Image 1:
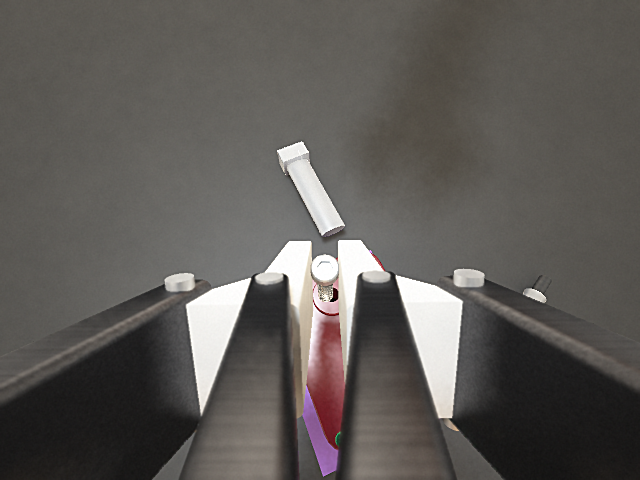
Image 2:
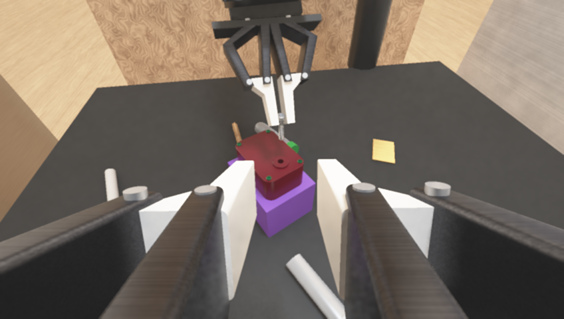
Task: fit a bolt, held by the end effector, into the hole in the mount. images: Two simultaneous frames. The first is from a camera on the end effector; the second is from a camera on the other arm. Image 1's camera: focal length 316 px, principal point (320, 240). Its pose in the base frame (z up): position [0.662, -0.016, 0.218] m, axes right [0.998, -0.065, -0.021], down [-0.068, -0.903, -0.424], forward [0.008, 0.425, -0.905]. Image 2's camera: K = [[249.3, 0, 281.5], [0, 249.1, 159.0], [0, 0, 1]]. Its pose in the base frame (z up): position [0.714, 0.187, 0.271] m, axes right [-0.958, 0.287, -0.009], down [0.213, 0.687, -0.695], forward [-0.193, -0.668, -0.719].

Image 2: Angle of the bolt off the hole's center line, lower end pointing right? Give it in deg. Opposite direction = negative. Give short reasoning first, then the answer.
Lower end at (281, 138)
20 mm back along its center line: (281, 121)
If it were straight, that would be at (281, 121)
The difference has a component of 0.0 px left
At about 1.1 px/mm, that's 0.0 / 1.1 = 0.0 mm
Its tail end leans asin(0.0 / 20) = 0° that way
Answer: 0
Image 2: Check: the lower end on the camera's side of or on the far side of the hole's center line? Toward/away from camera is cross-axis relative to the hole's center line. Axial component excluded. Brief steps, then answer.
Image 2: lower end at (281, 138), hole at (280, 161)
Image 1: lower end at (325, 295), hole at (331, 294)
Let g be the gap along the axis, d the offset away from image 2's camera, and s the offset to the right in image 2
s ≈ 1.1 mm
In image 2 it looks 22.1 mm out along the axis: 0.69 g + 0.72 d = 22.1
In image 1 it looks -0.3 mm out along the axis: 0.26 g - 0.95 d + 0.14 s = -0.3
Solving: g = 24.5 mm, d = 7.2 mm
Answer: far side
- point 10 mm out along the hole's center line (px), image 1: (332, 287)
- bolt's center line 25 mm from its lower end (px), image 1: (324, 270)
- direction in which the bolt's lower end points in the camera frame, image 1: [0.02, 0.42, 0.91]
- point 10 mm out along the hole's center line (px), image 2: (280, 154)
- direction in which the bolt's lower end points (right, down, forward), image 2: [0.01, 0.69, 0.72]
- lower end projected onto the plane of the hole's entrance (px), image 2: (281, 156)
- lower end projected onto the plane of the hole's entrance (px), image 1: (325, 311)
